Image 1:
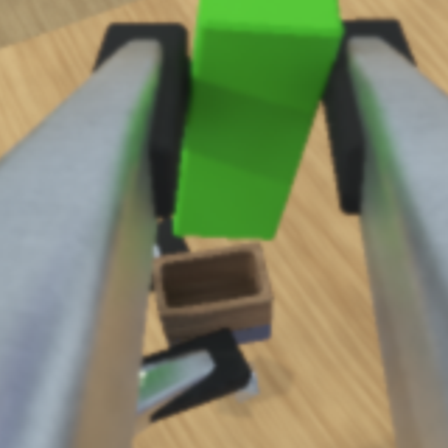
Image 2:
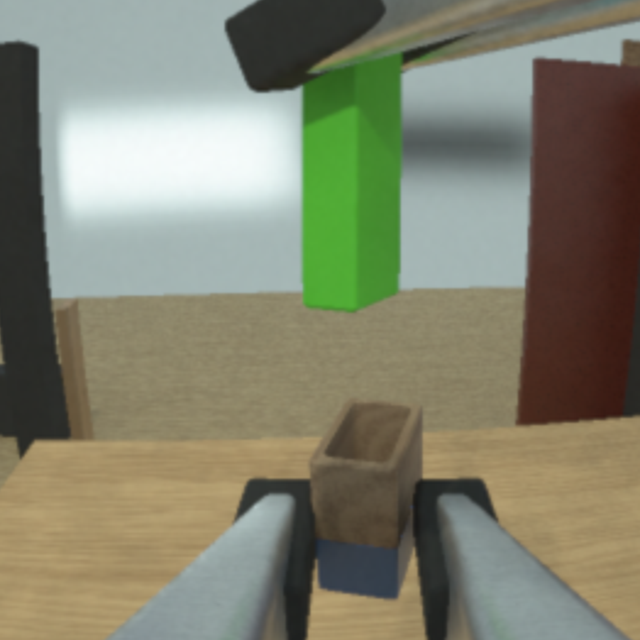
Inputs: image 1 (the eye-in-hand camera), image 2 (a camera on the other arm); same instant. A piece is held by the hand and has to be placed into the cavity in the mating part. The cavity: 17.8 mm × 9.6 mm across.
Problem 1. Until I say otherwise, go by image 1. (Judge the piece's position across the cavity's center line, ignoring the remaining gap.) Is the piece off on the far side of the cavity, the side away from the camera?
Yes
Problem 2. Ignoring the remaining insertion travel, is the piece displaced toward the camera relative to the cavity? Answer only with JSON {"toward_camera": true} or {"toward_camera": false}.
{"toward_camera": false}
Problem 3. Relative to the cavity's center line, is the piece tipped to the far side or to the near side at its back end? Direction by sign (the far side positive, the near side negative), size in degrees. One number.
1
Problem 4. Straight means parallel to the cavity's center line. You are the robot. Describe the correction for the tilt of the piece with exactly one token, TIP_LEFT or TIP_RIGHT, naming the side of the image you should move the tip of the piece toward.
TIP_RIGHT
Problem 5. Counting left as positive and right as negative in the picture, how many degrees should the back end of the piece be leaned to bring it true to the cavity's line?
7°
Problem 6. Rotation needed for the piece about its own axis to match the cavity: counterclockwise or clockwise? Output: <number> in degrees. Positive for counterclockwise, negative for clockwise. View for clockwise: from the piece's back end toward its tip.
10
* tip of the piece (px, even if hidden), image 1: (224, 218)
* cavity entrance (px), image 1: (210, 279)
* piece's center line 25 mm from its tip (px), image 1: (242, 137)
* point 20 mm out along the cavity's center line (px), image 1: (205, 233)
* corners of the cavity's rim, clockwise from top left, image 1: (158, 263), (253, 248), (264, 294), (166, 309)
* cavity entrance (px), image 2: (369, 430)
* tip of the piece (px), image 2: (353, 301)
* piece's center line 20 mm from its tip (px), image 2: (354, 162)
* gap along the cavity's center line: 0.0189 m
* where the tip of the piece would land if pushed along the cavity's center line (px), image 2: (357, 417)
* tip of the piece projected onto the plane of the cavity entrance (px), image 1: (227, 262)
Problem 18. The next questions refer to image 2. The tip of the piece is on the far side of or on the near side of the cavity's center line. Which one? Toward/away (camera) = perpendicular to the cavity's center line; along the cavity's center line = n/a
far side
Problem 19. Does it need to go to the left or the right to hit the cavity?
right
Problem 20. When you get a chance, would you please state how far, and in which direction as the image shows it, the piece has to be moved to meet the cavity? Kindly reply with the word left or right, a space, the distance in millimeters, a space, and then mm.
right 1.9 mm
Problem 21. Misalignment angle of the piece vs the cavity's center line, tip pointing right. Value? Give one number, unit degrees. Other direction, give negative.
-2
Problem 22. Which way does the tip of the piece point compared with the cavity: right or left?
Left
